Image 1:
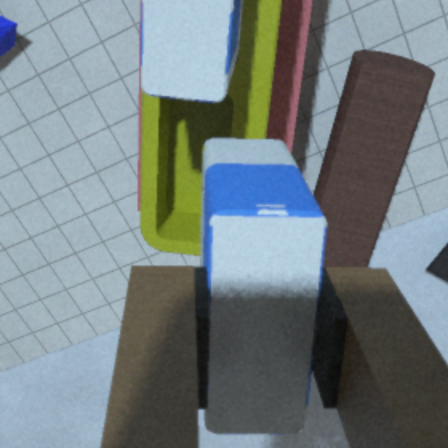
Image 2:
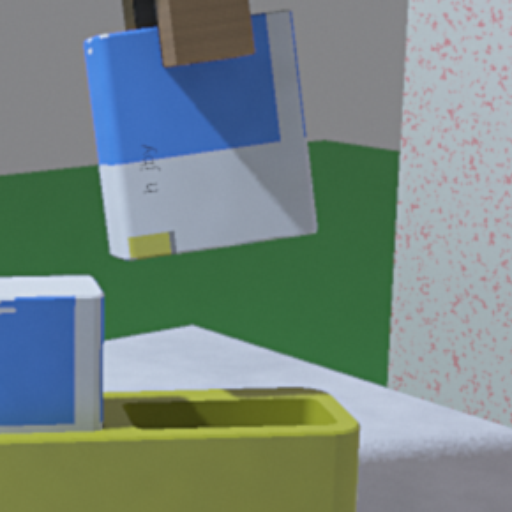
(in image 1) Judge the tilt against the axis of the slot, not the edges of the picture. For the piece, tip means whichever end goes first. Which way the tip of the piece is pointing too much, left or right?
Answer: It points too much to the left.

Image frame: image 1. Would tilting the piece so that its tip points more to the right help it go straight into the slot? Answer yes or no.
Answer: yes

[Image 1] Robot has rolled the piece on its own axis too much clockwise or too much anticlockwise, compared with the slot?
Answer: anticlockwise

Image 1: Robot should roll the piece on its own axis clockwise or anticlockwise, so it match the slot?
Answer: clockwise

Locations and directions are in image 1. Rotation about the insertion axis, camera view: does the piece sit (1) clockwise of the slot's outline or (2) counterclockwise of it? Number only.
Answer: 2

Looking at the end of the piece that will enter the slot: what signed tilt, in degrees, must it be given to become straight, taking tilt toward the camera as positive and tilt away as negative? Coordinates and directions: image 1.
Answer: 8°

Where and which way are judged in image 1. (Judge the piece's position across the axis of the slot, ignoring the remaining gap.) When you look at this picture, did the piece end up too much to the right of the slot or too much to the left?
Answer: right
